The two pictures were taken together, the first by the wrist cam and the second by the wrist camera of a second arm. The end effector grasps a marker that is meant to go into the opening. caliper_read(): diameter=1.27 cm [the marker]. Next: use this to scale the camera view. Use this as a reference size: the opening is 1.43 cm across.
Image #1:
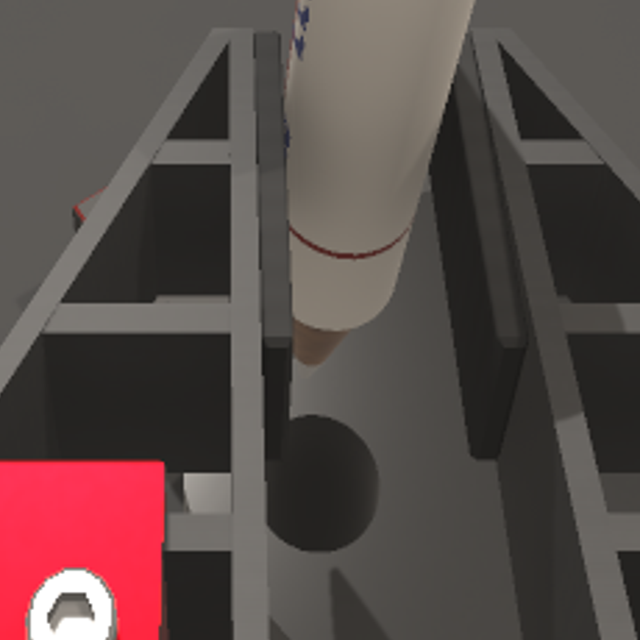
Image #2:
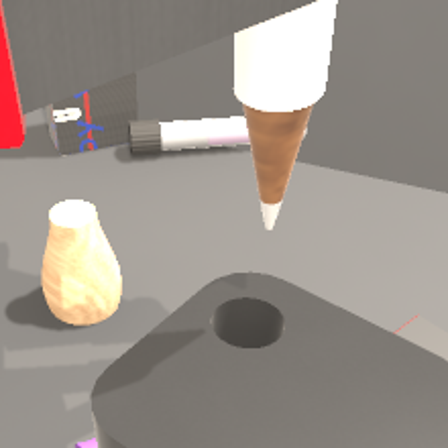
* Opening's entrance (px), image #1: (315, 481)
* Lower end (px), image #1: (305, 372)
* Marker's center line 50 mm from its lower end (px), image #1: (362, 98)
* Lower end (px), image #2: (269, 227)
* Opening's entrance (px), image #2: (248, 322)
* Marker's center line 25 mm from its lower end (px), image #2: (280, 75)
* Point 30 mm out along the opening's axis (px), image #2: (267, 175)
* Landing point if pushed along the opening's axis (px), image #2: (256, 315)
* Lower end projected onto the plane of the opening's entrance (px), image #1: (299, 462)
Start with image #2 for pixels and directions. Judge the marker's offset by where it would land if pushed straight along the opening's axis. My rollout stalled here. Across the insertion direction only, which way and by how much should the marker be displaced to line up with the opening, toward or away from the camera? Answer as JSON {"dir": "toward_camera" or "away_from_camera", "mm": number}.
{"dir": "toward_camera", "mm": 2}
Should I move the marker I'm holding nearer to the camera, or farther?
I should move it nearer.
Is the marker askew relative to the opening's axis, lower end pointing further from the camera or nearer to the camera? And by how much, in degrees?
Further, 4°
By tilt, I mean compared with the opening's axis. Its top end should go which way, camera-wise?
Away from the camera.
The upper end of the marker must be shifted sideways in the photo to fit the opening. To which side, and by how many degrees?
Right, 3°
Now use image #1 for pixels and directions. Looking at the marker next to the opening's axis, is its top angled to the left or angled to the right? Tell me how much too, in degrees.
Right, 4°
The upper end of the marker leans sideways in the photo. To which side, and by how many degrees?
Right, 4°
